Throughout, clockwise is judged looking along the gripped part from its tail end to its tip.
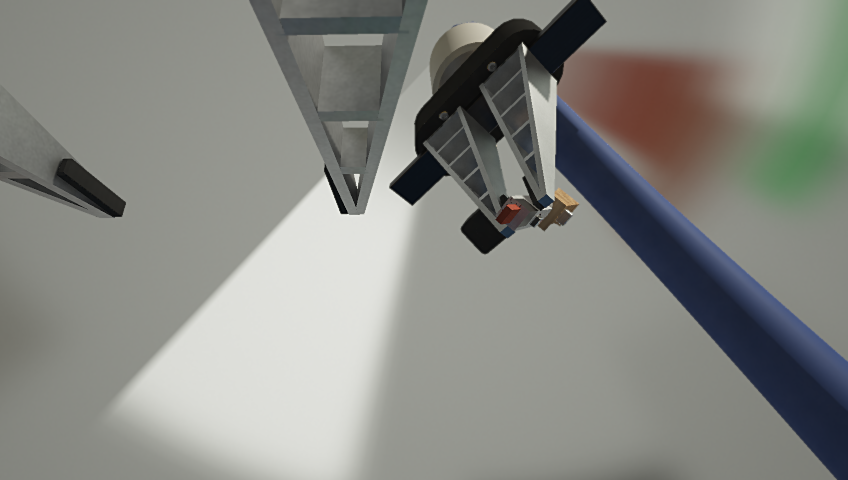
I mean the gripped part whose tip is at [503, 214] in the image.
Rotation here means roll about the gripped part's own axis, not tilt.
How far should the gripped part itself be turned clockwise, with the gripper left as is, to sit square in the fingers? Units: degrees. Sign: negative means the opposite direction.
-11
